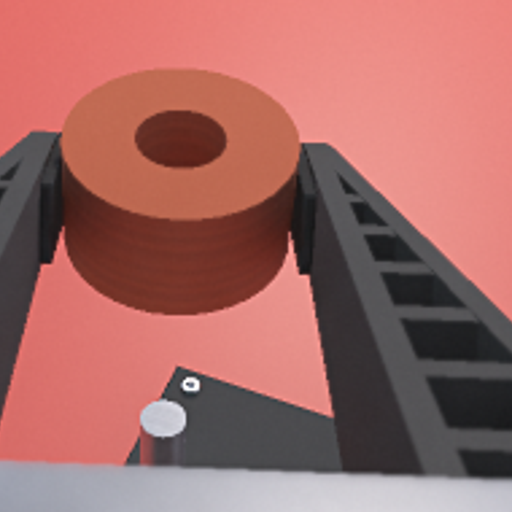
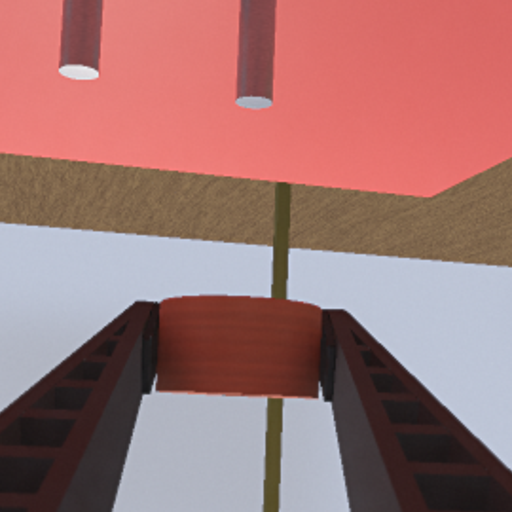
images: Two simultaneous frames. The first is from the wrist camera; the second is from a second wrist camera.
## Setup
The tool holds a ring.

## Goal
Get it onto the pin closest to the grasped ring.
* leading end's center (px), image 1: (176, 234)
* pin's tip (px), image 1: (163, 418)
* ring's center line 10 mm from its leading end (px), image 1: (179, 178)
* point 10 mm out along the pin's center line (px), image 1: (165, 375)
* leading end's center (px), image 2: (241, 305)
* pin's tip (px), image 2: (254, 102)
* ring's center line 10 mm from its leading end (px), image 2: (238, 359)
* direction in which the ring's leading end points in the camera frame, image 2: [0.04, -0.99, 0.09]
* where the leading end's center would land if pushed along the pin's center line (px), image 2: (249, 102)
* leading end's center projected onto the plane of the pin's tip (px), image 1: (168, 419)

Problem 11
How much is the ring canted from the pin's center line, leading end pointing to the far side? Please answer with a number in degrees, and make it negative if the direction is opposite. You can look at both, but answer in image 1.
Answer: 0
